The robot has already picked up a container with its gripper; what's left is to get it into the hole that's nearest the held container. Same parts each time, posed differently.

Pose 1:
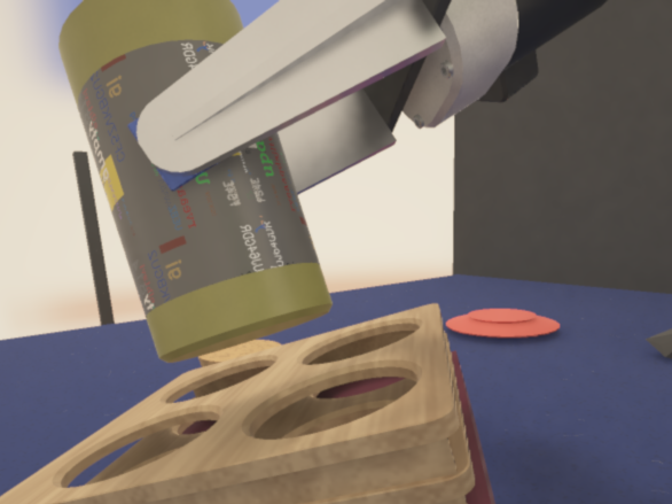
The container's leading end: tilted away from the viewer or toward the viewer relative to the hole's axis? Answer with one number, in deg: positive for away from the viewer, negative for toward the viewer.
-10

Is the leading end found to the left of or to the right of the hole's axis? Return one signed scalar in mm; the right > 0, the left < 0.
-18.7
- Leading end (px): (250, 337)

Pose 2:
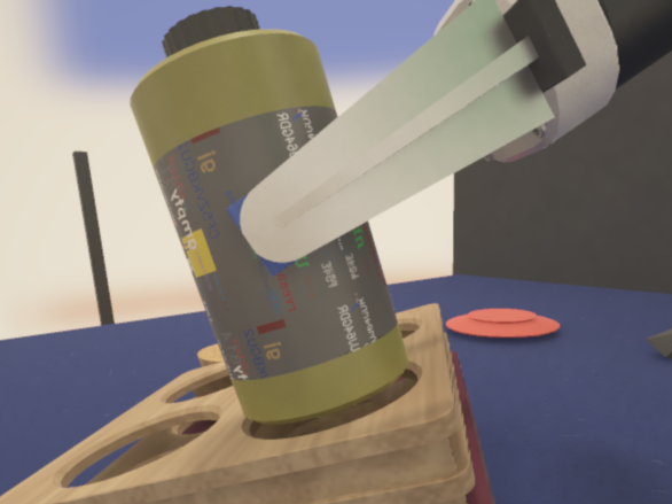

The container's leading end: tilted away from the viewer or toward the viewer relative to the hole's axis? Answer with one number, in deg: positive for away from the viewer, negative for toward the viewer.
0

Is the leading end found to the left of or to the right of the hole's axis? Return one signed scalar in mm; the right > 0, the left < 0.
-0.5

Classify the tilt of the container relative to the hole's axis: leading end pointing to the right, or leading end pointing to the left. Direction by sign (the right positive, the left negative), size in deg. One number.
0

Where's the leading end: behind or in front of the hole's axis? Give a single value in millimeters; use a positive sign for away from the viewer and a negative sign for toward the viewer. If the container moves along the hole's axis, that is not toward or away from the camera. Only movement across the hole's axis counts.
+0.3
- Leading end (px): (327, 387)

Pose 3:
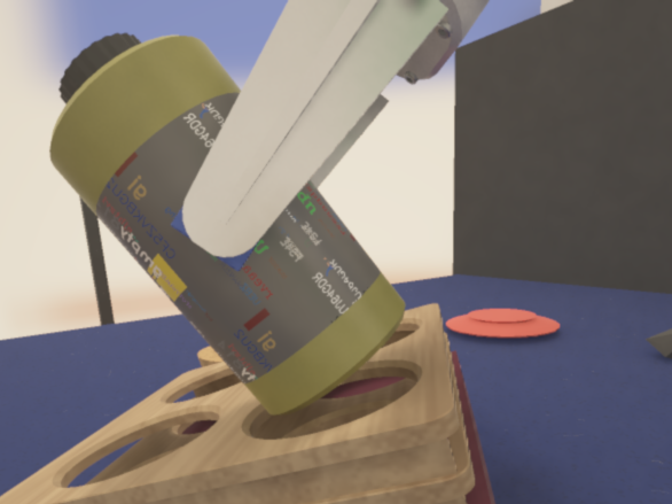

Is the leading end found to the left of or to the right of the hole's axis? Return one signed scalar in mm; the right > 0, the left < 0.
+6.2

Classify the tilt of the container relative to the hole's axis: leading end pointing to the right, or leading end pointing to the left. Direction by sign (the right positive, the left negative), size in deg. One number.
+21

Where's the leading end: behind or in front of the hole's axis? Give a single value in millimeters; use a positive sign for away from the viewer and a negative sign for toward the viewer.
+0.7
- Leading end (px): (339, 360)

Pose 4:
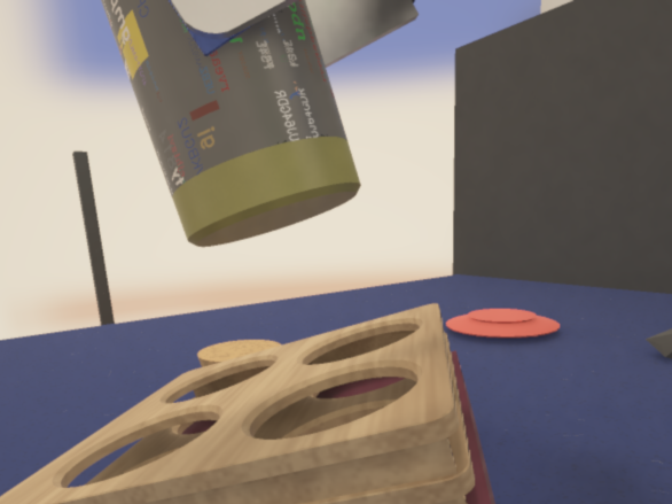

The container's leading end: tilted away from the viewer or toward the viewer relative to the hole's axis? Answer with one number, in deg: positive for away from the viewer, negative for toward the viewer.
-3

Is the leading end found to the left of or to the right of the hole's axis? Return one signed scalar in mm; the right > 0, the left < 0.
+1.2

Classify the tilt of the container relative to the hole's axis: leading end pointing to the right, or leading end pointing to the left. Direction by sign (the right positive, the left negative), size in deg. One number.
0

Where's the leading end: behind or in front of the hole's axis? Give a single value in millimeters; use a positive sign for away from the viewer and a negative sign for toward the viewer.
+3.3
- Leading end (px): (277, 220)

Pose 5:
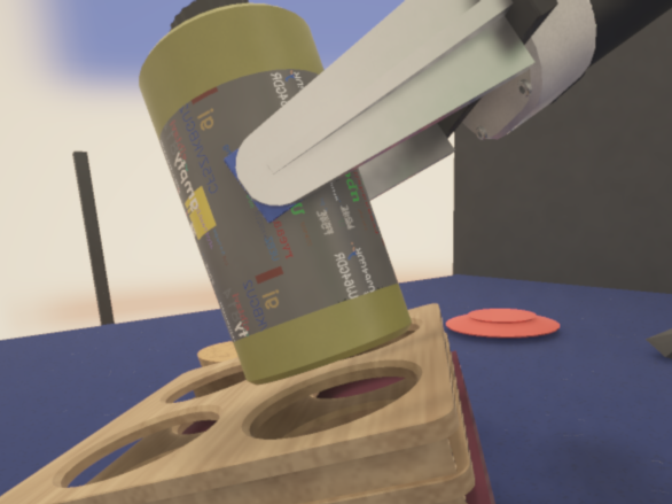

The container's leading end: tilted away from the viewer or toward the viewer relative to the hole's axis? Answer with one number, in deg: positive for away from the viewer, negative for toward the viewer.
-8

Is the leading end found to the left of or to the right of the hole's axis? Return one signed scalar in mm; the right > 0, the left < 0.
+4.1

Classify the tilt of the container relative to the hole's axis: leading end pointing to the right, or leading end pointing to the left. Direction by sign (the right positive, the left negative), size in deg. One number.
+2

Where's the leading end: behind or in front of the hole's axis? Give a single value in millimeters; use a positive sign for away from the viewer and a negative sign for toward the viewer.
+0.3
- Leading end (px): (331, 356)

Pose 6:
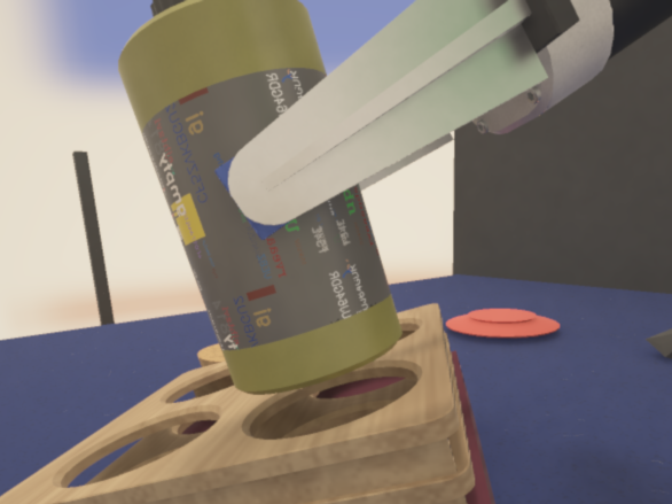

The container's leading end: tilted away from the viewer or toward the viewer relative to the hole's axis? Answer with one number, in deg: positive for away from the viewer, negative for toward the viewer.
0

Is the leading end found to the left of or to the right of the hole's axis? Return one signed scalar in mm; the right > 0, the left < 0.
0.0

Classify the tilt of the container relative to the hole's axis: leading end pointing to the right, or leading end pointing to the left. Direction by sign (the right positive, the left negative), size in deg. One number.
0

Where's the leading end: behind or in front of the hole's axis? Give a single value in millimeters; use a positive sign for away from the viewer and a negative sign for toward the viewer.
0.0
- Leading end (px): (319, 361)

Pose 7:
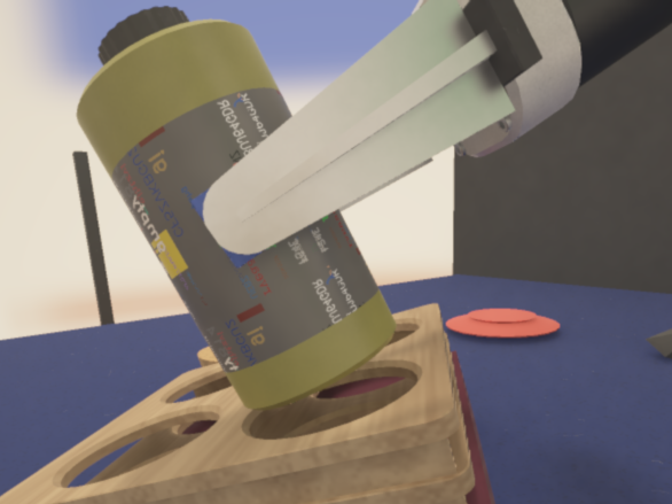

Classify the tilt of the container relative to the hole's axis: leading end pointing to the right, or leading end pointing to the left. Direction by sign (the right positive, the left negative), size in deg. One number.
+10

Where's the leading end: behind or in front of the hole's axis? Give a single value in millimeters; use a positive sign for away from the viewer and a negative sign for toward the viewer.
+2.6
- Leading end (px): (321, 366)

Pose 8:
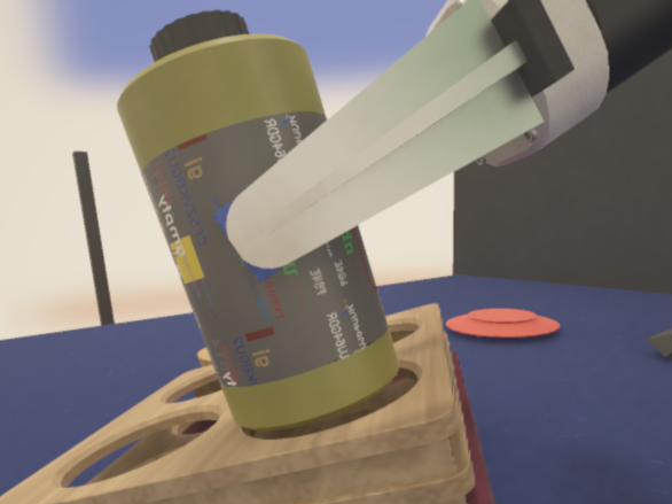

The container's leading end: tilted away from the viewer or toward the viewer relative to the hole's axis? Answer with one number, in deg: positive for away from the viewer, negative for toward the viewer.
+1

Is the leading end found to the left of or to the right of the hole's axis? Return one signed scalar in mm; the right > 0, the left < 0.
-3.9

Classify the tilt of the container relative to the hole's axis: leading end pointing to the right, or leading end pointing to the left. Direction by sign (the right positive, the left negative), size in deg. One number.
0

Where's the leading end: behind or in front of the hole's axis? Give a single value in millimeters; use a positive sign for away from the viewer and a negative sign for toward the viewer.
-0.2
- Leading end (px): (317, 393)
